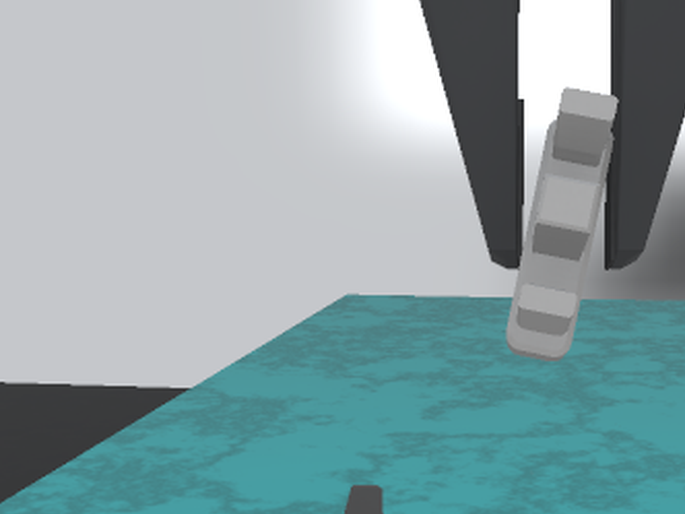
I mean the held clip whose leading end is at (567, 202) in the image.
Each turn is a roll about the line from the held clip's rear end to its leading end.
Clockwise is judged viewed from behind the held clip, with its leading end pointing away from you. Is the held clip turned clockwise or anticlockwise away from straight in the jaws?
anticlockwise
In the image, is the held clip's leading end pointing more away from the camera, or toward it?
toward
